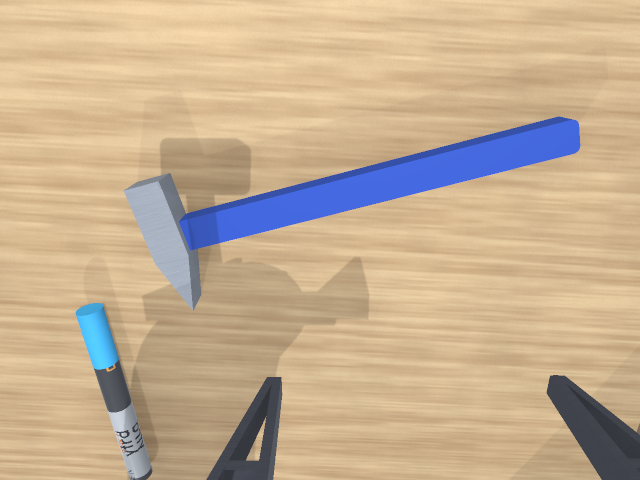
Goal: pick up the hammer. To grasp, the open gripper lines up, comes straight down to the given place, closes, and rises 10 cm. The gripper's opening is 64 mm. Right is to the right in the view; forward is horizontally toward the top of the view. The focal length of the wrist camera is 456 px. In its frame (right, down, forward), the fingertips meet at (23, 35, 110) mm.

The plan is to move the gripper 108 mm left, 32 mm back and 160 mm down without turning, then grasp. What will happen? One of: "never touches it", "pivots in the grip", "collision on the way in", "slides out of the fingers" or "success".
success

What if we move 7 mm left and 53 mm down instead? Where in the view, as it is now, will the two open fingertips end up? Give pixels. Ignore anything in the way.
(275, 285) and (458, 284)

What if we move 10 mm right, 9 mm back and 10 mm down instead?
(322, 389) and (560, 388)

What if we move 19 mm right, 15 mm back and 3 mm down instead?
(356, 425) and (603, 424)
